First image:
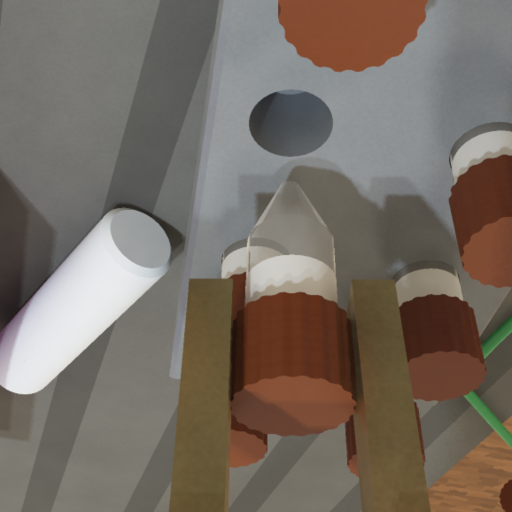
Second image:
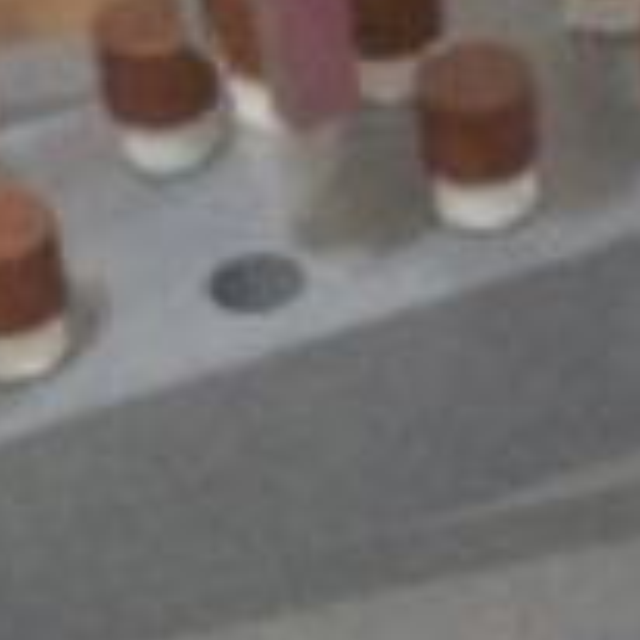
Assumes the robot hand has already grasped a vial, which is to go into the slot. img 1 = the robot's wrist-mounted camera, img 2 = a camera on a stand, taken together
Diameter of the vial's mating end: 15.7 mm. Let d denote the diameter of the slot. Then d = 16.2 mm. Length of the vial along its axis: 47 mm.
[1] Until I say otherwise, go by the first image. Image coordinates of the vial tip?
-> (289, 188)
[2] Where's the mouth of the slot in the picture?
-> (290, 124)
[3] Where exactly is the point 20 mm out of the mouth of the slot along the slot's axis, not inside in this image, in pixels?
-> (291, 196)
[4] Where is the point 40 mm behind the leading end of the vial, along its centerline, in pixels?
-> (292, 368)
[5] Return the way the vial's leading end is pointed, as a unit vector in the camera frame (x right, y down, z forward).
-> [0.00, -0.77, 0.63]
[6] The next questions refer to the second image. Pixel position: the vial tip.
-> (296, 220)
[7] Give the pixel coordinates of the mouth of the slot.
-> (257, 283)
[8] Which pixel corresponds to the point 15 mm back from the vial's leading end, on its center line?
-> (289, 141)
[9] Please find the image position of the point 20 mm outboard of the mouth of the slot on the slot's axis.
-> (241, 182)
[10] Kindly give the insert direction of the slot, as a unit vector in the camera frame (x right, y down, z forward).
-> [0.07, 0.68, 0.73]
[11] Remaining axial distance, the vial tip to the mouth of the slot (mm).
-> 9 mm
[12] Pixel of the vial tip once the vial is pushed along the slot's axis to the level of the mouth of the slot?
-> (303, 262)
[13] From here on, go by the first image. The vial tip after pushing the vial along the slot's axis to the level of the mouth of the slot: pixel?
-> (289, 158)
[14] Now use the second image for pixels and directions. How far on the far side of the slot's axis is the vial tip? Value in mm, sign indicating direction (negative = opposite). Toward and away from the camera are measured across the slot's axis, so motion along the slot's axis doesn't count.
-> 4
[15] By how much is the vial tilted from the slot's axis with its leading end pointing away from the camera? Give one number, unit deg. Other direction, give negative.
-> -1
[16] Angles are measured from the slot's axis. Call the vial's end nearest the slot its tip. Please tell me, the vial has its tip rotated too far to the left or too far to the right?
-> Too far to the left.
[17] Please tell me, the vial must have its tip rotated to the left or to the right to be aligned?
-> To the right.
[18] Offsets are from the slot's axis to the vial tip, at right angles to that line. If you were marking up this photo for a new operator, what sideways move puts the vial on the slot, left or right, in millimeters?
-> Left, 8 mm
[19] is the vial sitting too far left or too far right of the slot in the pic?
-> too far right
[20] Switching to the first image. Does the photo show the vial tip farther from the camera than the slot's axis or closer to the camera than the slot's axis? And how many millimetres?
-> Farther, 9 mm
